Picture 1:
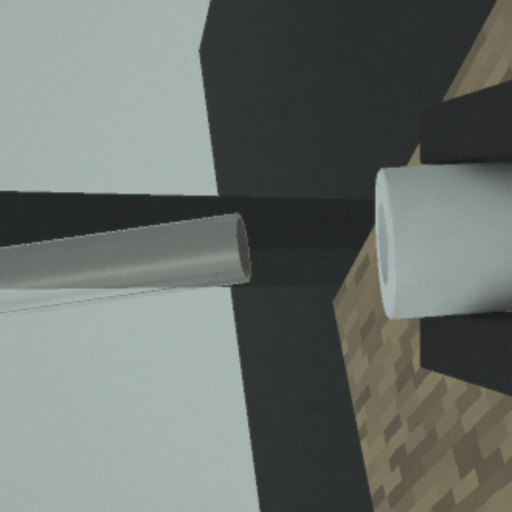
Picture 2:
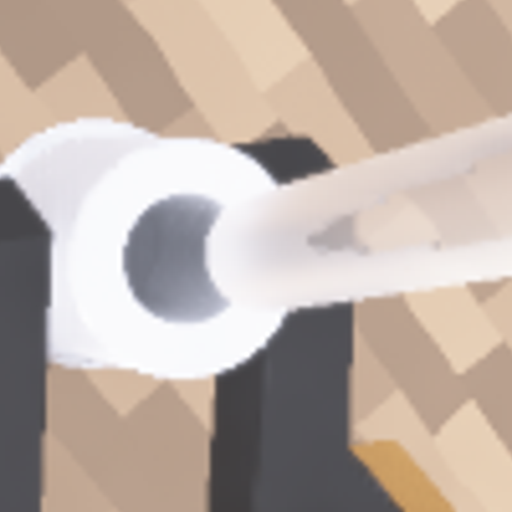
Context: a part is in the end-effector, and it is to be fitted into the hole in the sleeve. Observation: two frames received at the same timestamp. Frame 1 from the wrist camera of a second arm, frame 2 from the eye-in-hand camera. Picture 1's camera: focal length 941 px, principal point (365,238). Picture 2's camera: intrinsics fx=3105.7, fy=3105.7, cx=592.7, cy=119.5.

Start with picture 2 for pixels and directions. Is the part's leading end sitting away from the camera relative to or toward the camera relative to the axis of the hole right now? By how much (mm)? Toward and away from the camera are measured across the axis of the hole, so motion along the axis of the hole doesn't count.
Away, 0.2 mm
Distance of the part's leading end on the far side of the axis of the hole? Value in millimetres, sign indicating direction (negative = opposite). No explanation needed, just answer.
0.2
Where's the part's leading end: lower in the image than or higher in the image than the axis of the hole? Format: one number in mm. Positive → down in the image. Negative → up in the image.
-1.6
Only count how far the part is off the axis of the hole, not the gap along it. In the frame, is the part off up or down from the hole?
up
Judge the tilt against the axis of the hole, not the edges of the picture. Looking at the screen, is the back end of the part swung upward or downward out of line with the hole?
upward
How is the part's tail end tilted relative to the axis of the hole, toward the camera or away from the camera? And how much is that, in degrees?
Toward, 6°
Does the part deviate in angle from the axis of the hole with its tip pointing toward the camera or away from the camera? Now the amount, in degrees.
Away, 6°
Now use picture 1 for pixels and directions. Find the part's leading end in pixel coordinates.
(243,247)
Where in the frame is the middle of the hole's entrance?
(383,243)
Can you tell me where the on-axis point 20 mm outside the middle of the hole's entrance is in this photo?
(253,251)
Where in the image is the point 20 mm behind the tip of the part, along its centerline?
(116,266)
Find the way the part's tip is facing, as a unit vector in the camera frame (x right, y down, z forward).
[0.99, -0.14, -0.03]
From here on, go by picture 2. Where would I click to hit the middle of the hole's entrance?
(187,258)
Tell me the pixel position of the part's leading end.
(264,253)
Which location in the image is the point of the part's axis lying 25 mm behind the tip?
(334,237)
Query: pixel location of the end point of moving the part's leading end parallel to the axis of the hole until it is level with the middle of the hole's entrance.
(192,242)
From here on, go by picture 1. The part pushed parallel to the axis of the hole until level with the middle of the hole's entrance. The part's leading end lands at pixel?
(381,239)
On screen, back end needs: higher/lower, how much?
Higher, 5°
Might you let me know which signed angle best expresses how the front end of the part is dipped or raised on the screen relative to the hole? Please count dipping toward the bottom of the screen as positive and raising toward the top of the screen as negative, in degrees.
-5°
